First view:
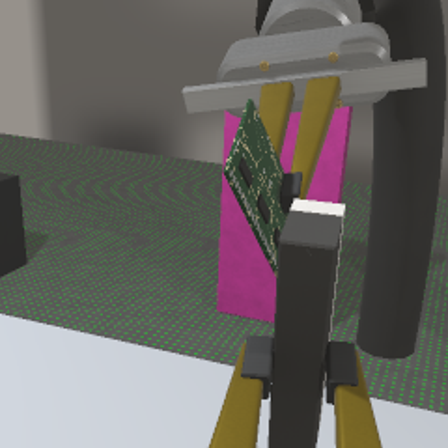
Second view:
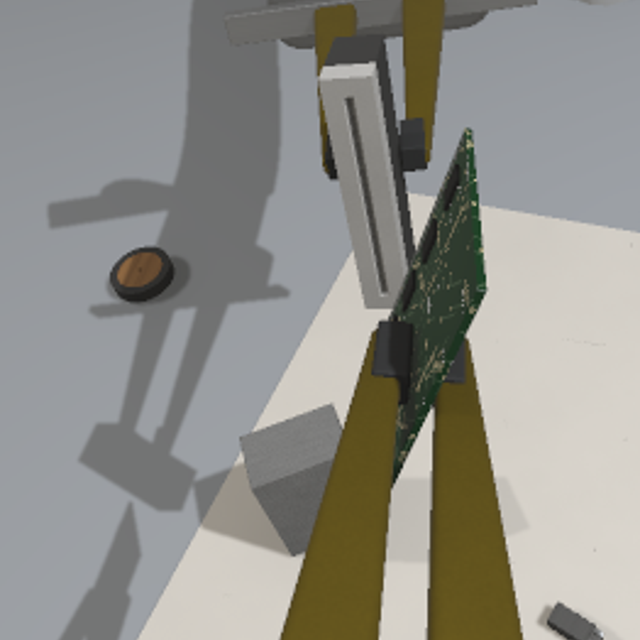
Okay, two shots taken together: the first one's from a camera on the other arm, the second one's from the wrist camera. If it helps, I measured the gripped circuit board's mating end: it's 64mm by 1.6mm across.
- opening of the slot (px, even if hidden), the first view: (309, 321)
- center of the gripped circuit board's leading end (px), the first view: (267, 256)
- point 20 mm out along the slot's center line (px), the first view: (317, 286)
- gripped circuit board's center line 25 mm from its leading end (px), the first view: (274, 216)
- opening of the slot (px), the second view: (368, 205)
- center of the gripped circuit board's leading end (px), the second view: (421, 245)
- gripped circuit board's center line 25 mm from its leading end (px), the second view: (419, 310)
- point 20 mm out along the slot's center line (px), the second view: (356, 253)
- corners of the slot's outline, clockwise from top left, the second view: (345, 102), (352, 101), (387, 292), (380, 292)
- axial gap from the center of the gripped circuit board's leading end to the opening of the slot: 25 mm
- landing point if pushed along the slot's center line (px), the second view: (429, 185)
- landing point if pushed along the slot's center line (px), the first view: (251, 297)

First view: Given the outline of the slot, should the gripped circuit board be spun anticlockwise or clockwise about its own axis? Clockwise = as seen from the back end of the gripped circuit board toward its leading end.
anticlockwise

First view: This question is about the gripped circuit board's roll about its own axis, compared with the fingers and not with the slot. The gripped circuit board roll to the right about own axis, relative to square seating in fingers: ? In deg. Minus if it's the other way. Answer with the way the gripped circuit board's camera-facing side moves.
-14

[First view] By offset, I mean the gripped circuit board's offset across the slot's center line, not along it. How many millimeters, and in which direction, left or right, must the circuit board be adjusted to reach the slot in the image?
18 mm, right

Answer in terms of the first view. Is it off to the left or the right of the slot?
left

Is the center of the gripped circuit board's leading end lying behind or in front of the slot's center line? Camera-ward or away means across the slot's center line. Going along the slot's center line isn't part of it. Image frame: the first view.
in front

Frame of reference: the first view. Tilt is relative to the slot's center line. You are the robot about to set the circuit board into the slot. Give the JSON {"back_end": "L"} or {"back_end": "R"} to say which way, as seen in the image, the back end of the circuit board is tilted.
{"back_end": "L"}

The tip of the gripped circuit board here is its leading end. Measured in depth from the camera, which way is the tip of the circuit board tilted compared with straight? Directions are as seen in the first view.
Away from the camera

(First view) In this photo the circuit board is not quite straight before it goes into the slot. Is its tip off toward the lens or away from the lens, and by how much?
Away from the lens, 4°

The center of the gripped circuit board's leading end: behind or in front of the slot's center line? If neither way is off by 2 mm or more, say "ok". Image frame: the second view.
in front

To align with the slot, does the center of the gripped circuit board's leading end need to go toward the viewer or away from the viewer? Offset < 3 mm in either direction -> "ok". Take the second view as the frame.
away
